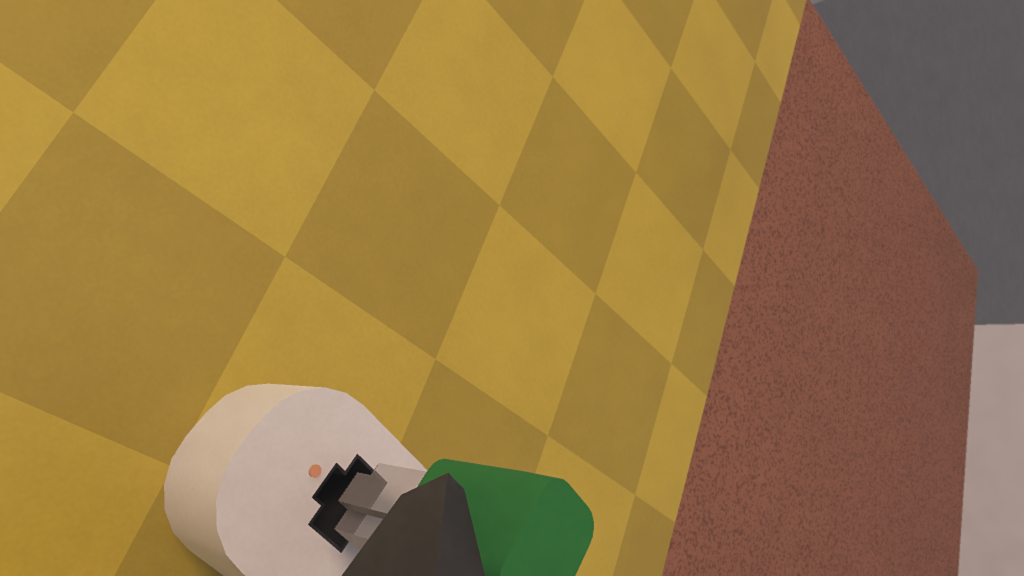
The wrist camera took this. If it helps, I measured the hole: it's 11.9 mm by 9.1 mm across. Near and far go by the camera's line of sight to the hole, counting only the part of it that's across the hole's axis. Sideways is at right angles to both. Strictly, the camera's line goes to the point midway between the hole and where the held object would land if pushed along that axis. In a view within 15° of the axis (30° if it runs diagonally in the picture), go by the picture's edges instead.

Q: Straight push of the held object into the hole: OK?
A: Yes. It's lined up and straight, so push it straight in.
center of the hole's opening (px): x=349, y=502
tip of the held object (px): x=369, y=507
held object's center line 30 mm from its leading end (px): x=509, y=542
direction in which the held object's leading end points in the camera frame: [-0.71, 0.05, 0.70]
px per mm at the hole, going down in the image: 6.7
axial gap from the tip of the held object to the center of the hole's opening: 5.4 mm
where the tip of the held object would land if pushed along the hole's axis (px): x=349, y=502
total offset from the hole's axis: 0.1 mm
